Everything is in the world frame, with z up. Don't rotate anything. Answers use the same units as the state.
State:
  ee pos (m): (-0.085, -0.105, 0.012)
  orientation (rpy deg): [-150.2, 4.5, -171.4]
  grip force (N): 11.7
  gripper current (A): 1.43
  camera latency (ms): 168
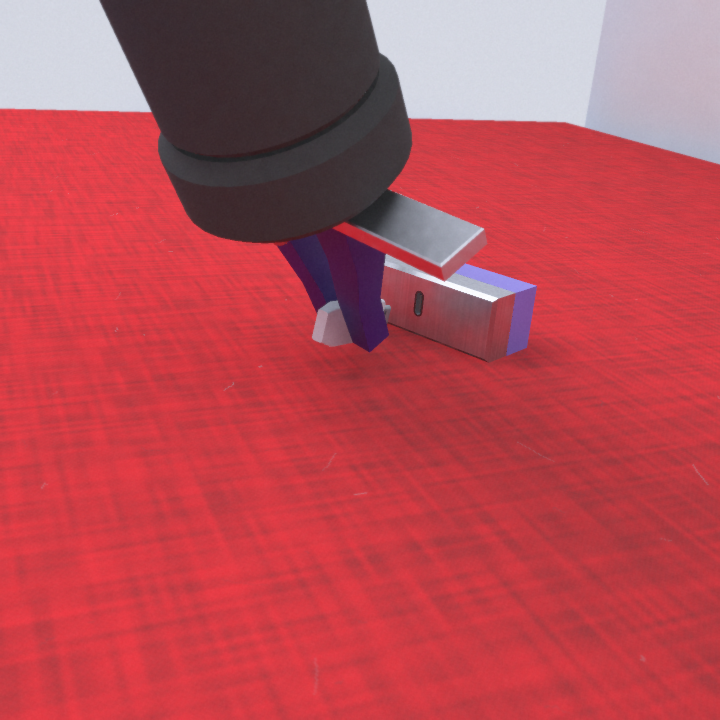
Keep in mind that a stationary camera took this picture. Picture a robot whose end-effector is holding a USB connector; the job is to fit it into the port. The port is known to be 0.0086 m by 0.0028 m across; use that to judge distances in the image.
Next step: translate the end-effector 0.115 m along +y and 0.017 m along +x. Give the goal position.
(-0.068, 0.010, 0.012)
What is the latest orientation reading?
[-150.2, 4.5, -171.4]
